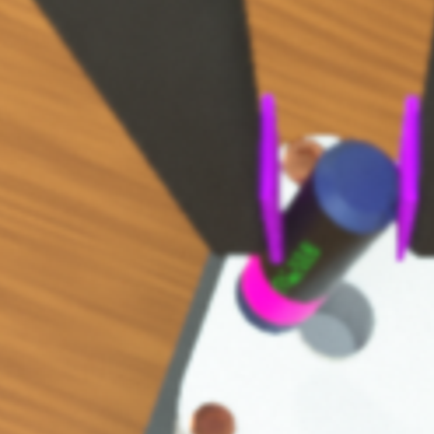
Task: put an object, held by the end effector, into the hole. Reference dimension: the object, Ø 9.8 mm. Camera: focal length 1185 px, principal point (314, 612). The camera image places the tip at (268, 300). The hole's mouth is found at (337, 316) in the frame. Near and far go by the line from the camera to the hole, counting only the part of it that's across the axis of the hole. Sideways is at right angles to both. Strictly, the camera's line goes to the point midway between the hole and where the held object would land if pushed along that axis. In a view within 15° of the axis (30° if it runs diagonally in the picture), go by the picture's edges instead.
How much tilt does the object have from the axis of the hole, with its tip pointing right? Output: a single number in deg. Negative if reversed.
-8

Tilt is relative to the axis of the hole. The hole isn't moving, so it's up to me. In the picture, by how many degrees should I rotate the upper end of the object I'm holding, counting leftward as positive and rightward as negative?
8°

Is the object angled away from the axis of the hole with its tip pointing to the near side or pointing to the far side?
near side

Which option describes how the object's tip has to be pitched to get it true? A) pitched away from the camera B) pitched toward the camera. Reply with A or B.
A

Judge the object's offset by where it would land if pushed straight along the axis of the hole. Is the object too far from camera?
No

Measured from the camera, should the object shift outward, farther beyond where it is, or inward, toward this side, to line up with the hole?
Outward

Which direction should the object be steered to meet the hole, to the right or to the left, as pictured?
It should be steered to the right.

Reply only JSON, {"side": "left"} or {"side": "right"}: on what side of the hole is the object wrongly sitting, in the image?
{"side": "left"}
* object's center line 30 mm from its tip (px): (355, 192)
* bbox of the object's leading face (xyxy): [241, 273, 295, 328]
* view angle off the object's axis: 27 deg
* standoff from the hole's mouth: 12 mm
